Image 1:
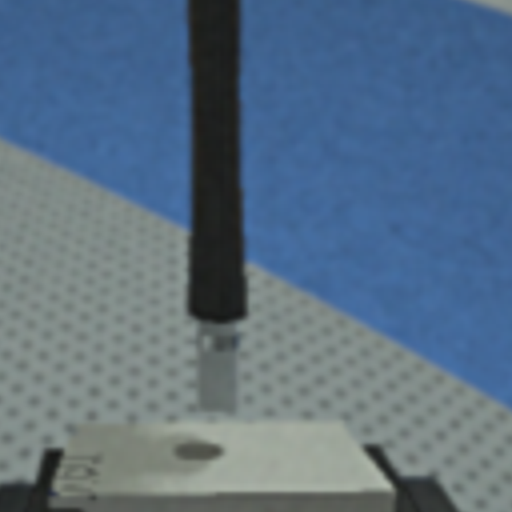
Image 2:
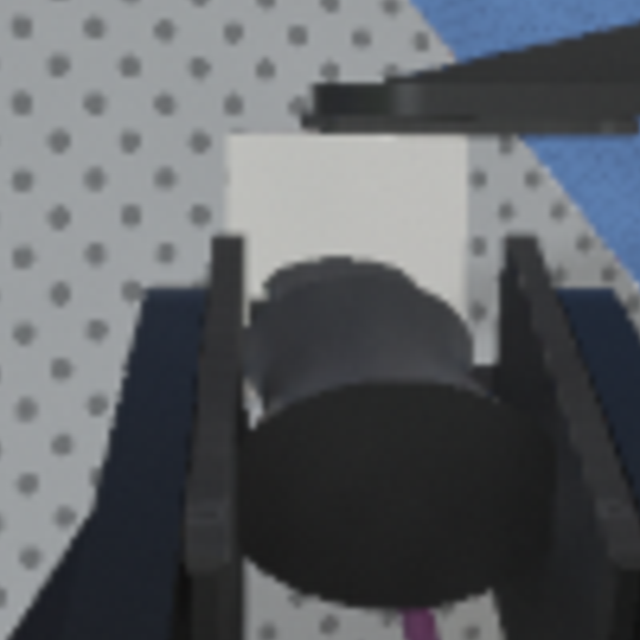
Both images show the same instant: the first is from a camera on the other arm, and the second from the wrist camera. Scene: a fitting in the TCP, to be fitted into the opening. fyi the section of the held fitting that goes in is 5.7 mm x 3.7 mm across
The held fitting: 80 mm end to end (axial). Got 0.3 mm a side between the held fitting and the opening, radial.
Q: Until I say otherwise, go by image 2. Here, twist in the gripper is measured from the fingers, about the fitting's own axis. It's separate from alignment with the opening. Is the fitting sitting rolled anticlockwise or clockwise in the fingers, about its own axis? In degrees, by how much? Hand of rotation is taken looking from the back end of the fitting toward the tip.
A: 0°
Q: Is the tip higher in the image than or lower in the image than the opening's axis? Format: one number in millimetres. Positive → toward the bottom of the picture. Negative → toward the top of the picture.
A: -1.8
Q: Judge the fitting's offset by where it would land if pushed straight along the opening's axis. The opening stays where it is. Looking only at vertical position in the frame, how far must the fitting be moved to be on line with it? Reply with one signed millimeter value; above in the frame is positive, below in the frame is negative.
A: -1.8 mm
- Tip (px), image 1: (217, 406)
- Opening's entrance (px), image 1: (197, 450)
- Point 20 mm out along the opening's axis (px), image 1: (196, 228)
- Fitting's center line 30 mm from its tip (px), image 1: (214, 69)
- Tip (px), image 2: (336, 275)
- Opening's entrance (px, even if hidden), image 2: (339, 287)
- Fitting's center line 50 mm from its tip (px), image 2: (363, 373)
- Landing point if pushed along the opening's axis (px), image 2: (334, 269)
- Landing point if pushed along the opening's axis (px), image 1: (217, 449)
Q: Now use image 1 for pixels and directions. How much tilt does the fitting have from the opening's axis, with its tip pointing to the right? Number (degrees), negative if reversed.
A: 0
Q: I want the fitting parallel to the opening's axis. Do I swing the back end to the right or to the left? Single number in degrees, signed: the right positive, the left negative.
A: 0
